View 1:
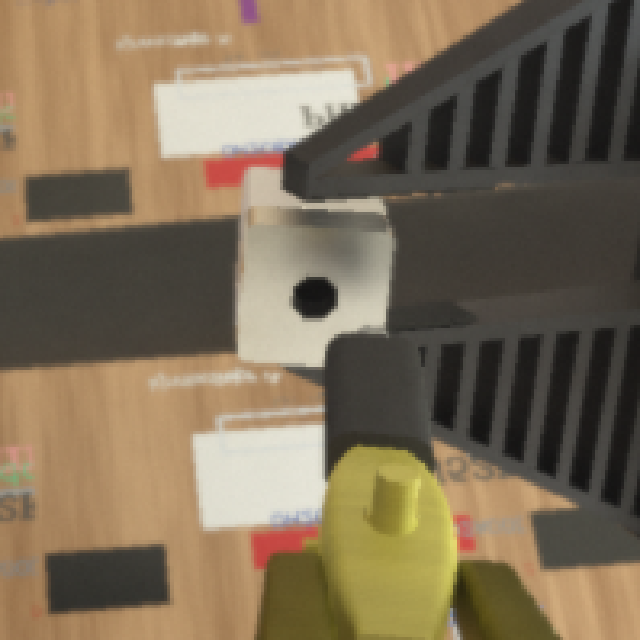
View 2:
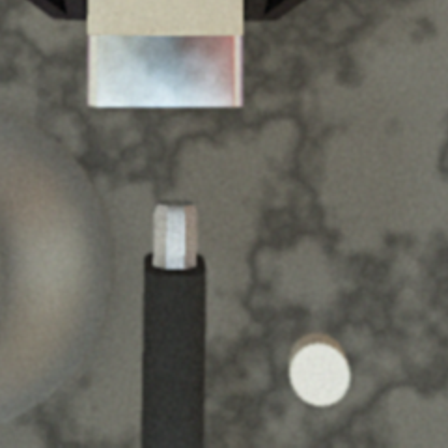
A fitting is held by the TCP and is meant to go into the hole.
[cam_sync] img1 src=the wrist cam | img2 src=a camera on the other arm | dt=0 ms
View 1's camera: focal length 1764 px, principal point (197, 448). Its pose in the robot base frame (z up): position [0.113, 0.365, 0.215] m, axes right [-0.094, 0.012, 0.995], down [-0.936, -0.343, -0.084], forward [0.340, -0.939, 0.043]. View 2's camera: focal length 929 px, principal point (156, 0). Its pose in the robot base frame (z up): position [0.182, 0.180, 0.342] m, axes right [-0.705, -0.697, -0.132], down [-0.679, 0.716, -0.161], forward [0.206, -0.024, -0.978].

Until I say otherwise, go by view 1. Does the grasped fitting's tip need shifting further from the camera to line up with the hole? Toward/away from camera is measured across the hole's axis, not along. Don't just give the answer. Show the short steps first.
View 1: leading end at (370, 343), hole at (314, 298)
View 2: leading end at (175, 203), hole at (165, 103)
Let g be the gap along the axis, d the offset away from view 1's camera, and s the offset to the right in view 1
s ≈ 5.0 mm
In view 1 it looks 5.7 mm out along the axis: 0.33 g + 0.94 d - 0.04 s = 5.7
In view 2 it looks 10.4 mm out along the axis: 1.0 g + 0.01 d + 0.03 s = 10.4
Solving: g = 10.2 mm, d = 2.7 mm
So: No
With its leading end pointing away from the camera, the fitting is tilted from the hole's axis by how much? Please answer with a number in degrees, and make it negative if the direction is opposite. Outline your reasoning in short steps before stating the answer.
Leading end at (370, 343)
50 mm back along its center line: (384, 551)
If it were straight, that would be at (419, 560)
The difference has a component of 14.7 px nearer to the camera
At about 10.96 px/mm, that's 14.7 / 10.96 = 1.3 mm
Its rear end leans asin(1.3 / 50) = 1° that way, so its leading end points further from the camera
So: +1
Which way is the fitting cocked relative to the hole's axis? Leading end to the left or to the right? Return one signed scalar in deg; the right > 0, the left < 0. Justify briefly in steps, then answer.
Leading end at (370, 343)
50 mm back along its center line: (384, 551)
If it were straight, that would be at (419, 560)
The difference has a component of 32.1 px to the left
At about 12.45 px/mm, that's 32.1 / 12.45 = 2.6 mm
Its rear end leans asin(2.6 / 50) = 3° that way, so its leading end points to the right
So: +3
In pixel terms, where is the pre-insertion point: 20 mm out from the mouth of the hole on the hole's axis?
(324, 363)
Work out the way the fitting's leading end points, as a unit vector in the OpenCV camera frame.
[0.07, -0.39, 0.92]
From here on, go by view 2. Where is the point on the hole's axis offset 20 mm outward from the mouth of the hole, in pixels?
(164, 285)
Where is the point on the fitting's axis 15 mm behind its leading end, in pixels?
(173, 346)
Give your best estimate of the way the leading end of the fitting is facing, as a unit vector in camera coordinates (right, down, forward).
[0.02, -1.00, 0.02]
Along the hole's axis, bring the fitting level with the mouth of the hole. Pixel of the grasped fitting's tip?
(175, 105)
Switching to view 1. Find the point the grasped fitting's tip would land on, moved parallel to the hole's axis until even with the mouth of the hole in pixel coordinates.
(363, 311)
